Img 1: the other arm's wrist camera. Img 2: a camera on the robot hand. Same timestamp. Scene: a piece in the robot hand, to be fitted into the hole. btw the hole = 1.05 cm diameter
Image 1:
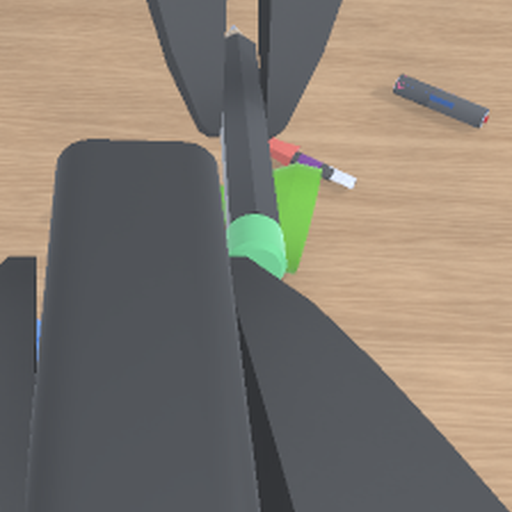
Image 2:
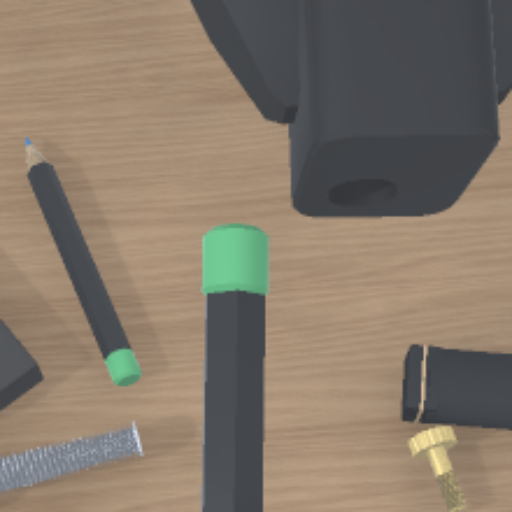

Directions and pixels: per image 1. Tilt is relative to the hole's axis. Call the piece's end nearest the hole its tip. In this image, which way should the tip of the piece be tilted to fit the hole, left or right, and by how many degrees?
Right, 2 degrees
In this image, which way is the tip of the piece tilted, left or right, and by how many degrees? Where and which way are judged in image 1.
Left, 2 degrees
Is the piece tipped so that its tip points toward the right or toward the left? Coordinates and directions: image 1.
Its tip points toward the left.
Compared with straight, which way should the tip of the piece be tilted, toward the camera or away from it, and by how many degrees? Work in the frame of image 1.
Away from the camera, 3°
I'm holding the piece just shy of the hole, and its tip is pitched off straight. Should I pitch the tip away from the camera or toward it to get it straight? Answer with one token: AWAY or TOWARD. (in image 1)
AWAY
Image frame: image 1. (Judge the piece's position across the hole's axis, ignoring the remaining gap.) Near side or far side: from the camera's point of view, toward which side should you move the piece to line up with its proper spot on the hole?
Near side
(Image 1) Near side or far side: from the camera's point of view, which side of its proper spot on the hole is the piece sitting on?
Far side
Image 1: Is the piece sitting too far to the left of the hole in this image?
No
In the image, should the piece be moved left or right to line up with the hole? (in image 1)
Left
